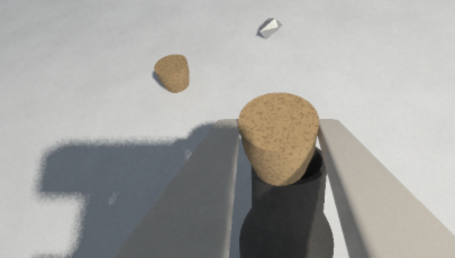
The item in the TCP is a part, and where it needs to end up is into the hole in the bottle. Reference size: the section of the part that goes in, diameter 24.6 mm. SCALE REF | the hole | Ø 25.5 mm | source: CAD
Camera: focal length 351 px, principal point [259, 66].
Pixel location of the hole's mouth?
[289, 158]
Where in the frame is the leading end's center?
[279, 162]
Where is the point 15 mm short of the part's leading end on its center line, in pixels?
[278, 134]
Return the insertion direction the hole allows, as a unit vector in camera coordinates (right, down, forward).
[0.00, 0.93, 0.36]
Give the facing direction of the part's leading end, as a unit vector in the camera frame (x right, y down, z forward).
[0.06, 0.80, 0.60]
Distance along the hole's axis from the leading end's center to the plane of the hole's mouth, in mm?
4.0 mm
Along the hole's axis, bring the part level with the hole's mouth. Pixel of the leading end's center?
[279, 172]
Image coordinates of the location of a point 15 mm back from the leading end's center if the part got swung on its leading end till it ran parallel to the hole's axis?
[280, 126]
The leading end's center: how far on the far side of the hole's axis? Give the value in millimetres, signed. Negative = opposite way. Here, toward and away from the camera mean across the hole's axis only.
-8.4
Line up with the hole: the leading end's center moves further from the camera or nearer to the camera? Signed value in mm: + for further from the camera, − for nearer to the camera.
8.4
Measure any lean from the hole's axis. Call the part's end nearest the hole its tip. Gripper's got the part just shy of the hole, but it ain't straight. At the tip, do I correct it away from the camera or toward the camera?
Toward
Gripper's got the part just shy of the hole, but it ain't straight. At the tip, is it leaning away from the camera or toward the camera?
Away
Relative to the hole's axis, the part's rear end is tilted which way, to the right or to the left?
Left
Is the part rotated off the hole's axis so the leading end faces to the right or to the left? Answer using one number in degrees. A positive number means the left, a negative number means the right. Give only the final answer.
-2
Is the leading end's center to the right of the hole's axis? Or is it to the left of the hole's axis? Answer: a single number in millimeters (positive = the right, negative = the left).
-3.4
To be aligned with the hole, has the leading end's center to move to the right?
Yes
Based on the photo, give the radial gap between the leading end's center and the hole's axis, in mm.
9.1
